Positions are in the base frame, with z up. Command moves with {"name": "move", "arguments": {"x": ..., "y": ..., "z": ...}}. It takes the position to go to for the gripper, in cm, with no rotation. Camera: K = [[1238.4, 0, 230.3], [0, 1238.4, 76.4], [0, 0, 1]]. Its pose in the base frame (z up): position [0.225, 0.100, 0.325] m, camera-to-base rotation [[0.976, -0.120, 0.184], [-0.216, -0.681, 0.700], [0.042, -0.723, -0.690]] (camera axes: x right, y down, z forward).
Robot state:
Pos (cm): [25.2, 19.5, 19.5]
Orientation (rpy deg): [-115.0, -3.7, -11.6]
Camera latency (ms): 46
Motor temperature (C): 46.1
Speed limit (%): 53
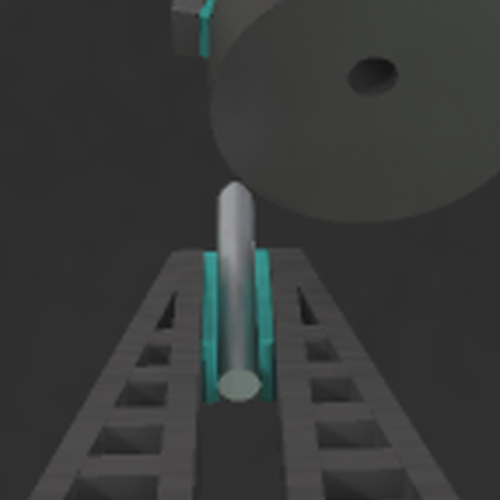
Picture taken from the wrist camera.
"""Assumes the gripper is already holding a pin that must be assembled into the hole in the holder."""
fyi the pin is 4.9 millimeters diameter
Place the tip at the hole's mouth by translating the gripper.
{"name": "move", "arguments": {"x": 27.0, "y": 19.4, "z": 21.5}}

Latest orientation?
[-115.0, -3.7, -11.6]
